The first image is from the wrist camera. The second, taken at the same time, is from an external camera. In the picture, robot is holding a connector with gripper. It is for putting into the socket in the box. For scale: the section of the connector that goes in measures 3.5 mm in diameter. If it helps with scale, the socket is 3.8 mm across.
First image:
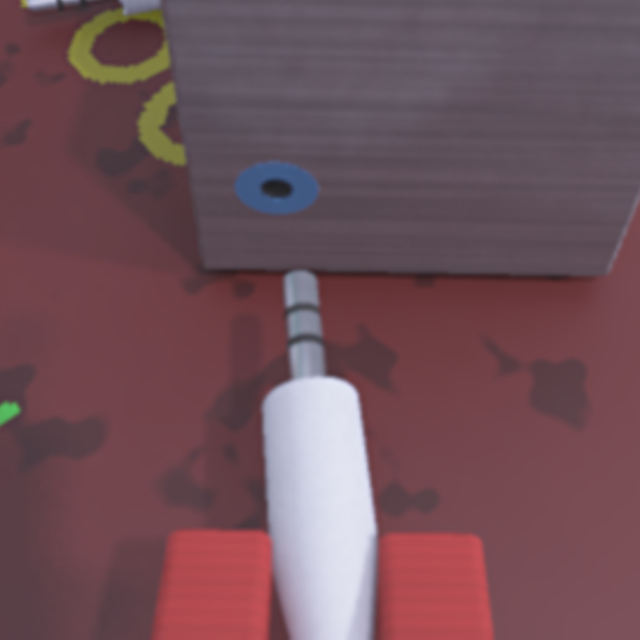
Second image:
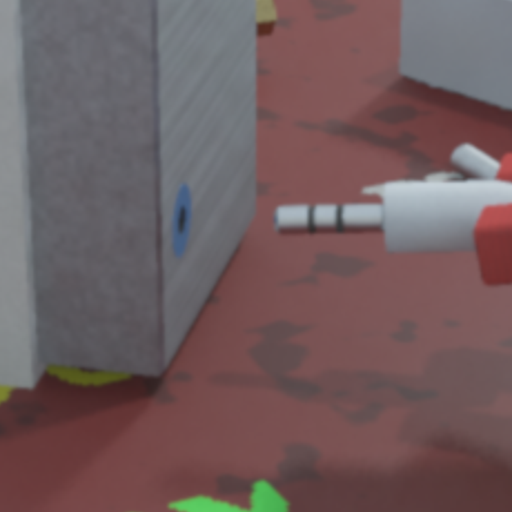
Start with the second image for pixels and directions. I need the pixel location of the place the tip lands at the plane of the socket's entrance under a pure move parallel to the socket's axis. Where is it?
(187, 211)
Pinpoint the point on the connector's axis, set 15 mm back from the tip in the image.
(395, 218)
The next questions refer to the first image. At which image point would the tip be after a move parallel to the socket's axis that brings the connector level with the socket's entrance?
(303, 189)
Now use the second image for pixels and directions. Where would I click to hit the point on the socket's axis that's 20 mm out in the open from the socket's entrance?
(338, 237)
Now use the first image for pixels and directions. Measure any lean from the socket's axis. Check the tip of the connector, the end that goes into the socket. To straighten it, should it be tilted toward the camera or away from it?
Toward the camera
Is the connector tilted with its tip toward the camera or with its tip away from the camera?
It's tilted 5° with its tip away from the camera.
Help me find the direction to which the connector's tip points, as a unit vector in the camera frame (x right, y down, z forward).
[-0.12, -0.66, 0.74]
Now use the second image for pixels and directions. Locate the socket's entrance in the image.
(181, 220)
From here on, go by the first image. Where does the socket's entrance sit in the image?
(276, 188)
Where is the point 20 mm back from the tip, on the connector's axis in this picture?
(316, 467)
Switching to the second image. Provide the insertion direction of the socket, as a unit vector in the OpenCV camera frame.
[-0.98, -0.12, 0.13]
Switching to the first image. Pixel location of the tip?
(298, 278)
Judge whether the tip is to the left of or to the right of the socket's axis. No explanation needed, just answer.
right
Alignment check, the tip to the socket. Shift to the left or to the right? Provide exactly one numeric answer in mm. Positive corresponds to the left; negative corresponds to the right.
3
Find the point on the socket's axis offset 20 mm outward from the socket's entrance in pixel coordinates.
(264, 355)
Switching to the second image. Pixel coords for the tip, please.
(275, 220)
